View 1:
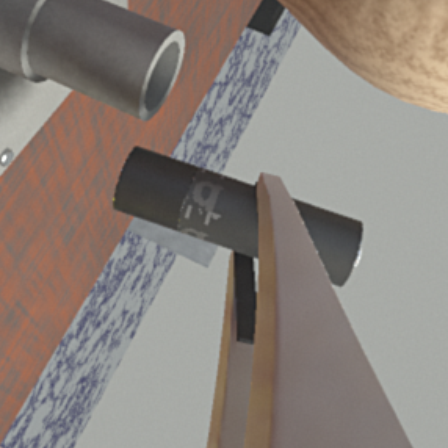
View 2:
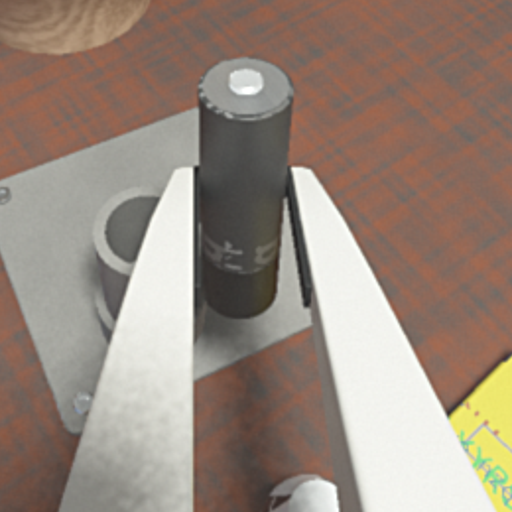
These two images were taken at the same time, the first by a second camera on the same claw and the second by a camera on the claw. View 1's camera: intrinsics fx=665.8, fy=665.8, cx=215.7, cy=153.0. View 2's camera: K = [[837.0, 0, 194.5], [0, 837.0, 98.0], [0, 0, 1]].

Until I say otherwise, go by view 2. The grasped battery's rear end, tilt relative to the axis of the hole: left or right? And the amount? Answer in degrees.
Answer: left, 1 degree
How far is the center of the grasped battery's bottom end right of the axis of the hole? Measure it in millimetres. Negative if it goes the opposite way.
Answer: 18
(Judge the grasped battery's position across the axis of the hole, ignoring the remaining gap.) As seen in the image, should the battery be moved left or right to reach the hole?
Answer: Left
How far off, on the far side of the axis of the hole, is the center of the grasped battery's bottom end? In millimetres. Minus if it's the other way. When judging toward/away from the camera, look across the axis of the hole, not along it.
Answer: -14
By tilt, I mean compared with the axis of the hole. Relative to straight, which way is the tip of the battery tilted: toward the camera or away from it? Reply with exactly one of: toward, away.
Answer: toward
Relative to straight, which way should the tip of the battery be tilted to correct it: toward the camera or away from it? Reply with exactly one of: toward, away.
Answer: away
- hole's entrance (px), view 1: (162, 76)
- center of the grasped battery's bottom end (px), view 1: (124, 177)
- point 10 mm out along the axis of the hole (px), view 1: (204, 94)
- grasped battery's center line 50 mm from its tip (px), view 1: (352, 254)
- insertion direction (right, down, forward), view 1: [-0.90, -0.40, 0.18]
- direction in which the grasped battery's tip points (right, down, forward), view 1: [-0.95, -0.32, 0.05]
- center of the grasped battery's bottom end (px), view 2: (239, 288)
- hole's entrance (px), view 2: (145, 229)
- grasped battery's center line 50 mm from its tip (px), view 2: (245, 85)
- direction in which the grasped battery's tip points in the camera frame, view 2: [0.02, 0.75, 0.66]
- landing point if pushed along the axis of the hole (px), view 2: (238, 293)
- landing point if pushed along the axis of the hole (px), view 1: (115, 172)
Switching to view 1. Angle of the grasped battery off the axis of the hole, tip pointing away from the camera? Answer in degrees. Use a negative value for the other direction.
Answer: -8
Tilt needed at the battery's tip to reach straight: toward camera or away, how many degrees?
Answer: Away, 8°
